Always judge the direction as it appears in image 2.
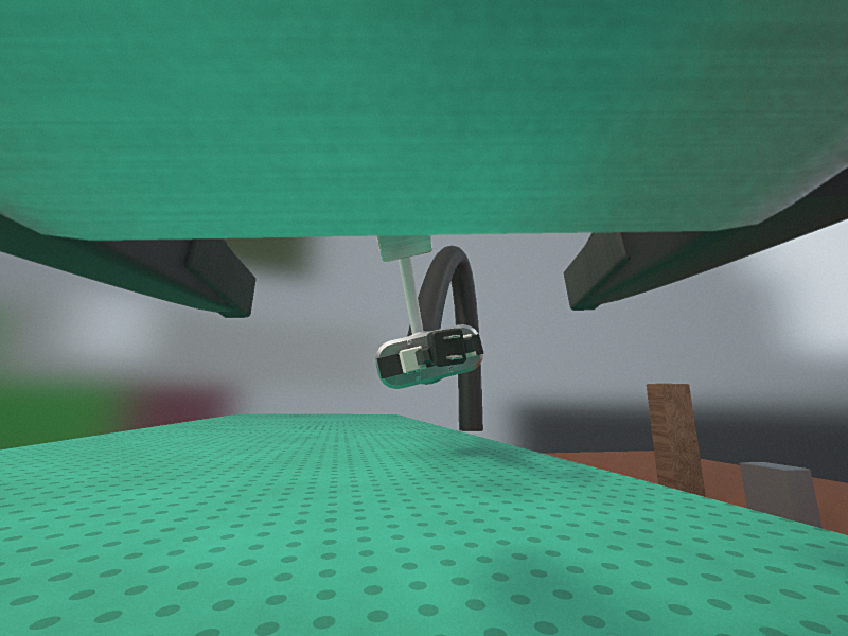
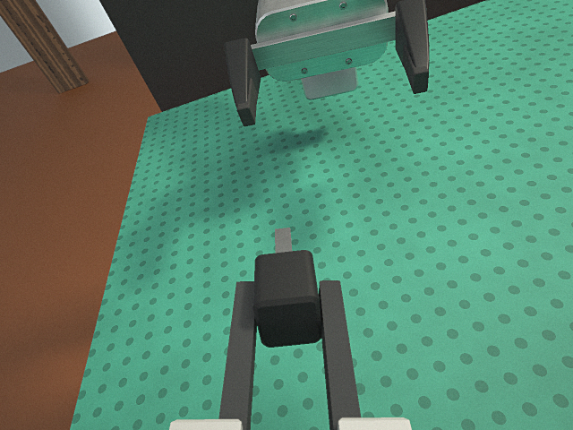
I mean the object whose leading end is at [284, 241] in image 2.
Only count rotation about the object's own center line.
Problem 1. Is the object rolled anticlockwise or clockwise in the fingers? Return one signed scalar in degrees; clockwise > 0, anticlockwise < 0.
-6
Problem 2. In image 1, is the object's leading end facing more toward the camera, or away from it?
Toward
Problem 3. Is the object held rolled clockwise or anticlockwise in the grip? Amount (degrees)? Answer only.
Anticlockwise, 6 degrees
